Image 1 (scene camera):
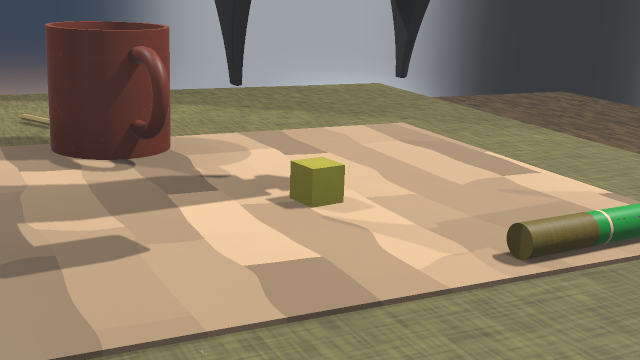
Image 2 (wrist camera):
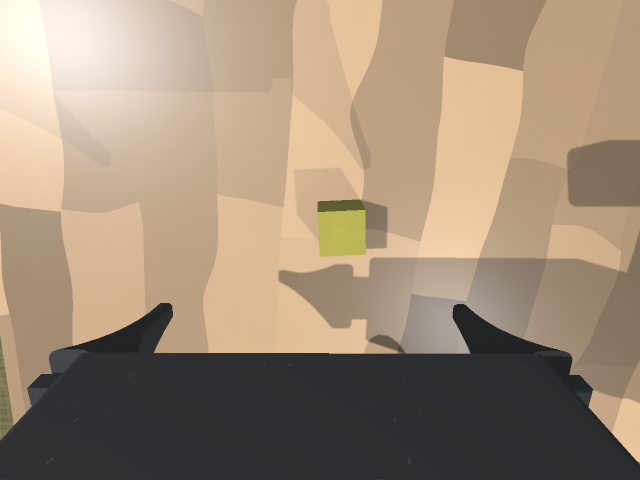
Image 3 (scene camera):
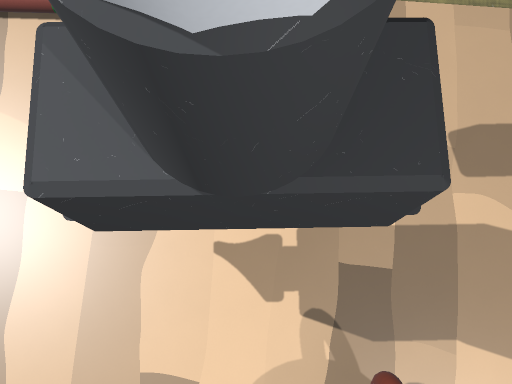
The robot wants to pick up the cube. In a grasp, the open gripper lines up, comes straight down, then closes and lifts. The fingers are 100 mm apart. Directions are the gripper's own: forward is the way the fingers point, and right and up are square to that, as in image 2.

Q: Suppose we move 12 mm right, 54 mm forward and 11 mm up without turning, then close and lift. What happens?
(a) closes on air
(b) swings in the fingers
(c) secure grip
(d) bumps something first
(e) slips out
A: c
